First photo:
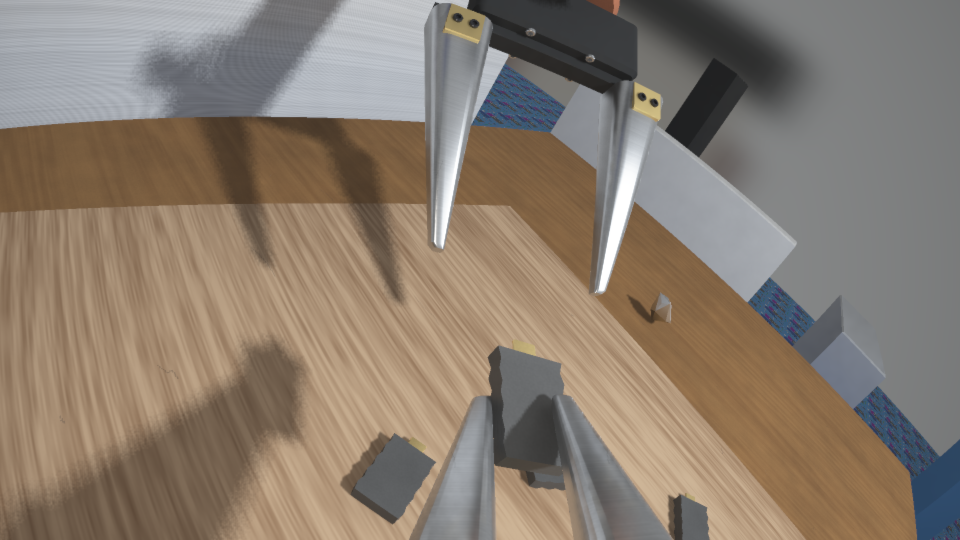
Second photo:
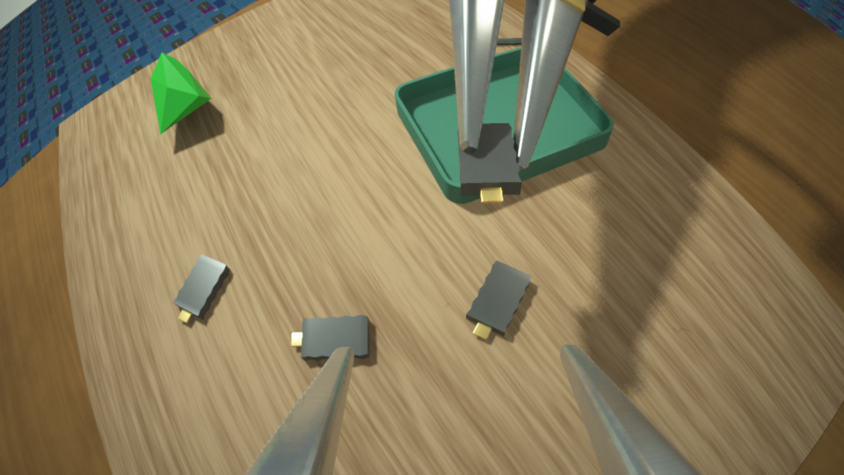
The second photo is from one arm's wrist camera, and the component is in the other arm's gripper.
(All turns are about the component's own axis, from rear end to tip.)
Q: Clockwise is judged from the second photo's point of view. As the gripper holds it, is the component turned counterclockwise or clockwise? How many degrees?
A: Counterclockwise, 27.5°

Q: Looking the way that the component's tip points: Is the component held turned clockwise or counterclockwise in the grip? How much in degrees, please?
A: Clockwise, 27.5°
